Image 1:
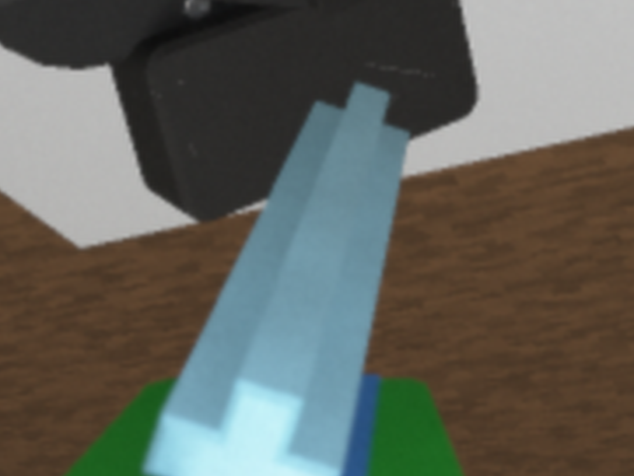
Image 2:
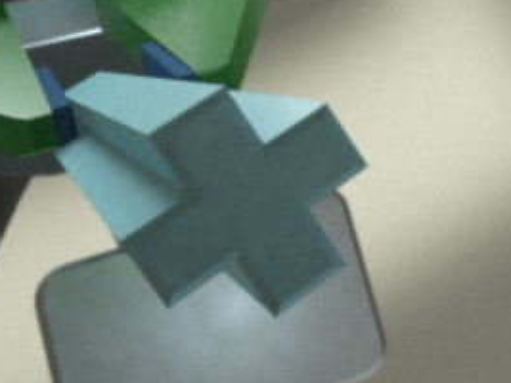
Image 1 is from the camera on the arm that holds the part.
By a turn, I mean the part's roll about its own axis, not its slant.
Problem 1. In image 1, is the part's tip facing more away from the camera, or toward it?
away

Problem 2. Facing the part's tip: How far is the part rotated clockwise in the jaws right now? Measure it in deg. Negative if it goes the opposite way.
-20
